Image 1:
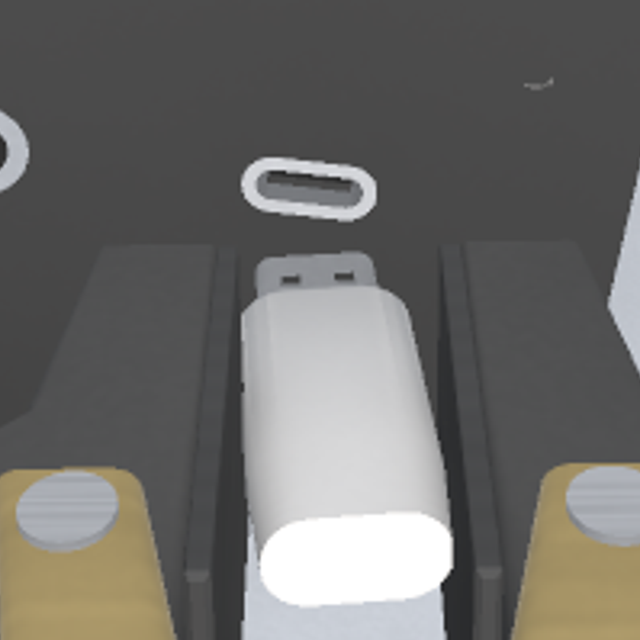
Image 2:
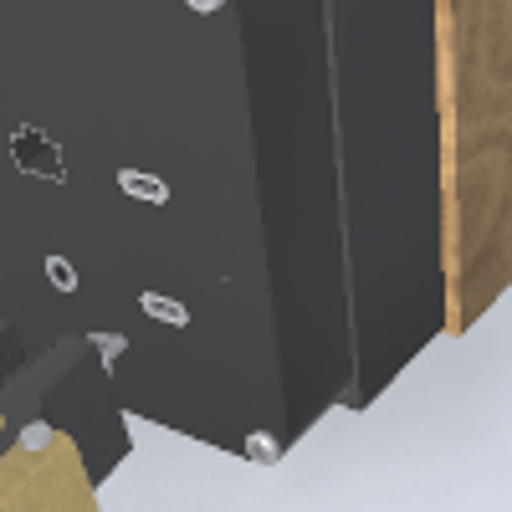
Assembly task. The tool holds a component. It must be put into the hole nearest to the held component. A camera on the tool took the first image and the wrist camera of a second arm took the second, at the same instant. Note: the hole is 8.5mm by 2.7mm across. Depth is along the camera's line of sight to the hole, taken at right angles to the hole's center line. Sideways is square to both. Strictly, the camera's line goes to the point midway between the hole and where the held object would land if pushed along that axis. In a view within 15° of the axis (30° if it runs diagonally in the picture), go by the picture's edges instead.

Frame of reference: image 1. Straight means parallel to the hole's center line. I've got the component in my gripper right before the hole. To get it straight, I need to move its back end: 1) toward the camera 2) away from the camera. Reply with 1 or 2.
2

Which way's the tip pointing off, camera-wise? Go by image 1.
Away from the camera.

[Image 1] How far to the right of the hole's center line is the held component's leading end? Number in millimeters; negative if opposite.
+0.4

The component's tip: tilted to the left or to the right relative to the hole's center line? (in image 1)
Left

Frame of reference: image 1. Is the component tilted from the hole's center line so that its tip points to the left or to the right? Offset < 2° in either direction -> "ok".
Left

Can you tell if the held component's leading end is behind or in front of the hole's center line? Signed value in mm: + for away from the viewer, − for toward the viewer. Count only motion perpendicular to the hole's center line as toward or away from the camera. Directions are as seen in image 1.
-2.6

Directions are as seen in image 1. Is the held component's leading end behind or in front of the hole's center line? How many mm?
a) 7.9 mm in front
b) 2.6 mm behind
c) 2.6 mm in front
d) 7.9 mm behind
c

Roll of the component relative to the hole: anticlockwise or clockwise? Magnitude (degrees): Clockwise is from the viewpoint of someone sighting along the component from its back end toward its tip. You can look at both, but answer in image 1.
8° anticlockwise

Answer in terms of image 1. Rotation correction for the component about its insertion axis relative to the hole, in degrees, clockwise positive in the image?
+8
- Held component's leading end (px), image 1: (314, 268)
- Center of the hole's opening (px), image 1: (309, 188)
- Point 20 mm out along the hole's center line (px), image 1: (307, 345)
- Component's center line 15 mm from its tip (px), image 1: (333, 399)
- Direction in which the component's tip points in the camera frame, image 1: [-0.09, -0.33, 0.94]
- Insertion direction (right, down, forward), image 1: [0.00, -0.36, 0.93]
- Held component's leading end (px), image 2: (109, 339)
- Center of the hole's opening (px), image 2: (163, 308)
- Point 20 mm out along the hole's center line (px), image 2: (91, 367)
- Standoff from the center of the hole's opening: 14.7 mm
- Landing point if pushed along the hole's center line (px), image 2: (162, 297)
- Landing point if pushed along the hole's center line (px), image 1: (315, 160)

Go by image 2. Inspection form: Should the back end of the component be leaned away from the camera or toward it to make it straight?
The back end should be leaned 5° away from the camera.

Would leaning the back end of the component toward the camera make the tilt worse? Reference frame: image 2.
Yes
